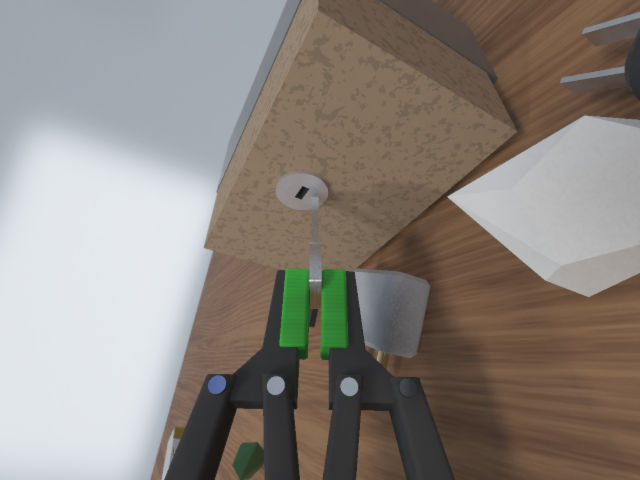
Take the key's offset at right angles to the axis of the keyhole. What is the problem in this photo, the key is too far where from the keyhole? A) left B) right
B

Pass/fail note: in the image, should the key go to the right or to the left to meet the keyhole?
To the left

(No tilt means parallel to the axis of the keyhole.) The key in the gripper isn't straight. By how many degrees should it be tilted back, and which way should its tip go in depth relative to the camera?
2°, tip toward the camera

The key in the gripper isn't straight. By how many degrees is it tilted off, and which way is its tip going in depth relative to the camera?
2°, tip away from the camera

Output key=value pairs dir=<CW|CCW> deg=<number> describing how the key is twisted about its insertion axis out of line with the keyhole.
dir=CCW deg=28

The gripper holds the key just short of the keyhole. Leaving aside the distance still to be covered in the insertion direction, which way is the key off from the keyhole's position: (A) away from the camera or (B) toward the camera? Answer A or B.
A

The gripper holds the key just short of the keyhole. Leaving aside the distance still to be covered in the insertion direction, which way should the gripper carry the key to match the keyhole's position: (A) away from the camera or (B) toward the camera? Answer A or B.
B

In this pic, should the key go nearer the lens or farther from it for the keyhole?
Nearer
